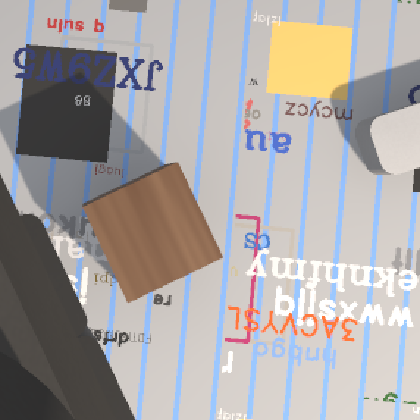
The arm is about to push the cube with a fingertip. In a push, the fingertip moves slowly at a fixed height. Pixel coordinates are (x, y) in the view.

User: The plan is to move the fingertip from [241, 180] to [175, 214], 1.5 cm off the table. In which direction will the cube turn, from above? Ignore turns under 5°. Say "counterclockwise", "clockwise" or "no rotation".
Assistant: no rotation
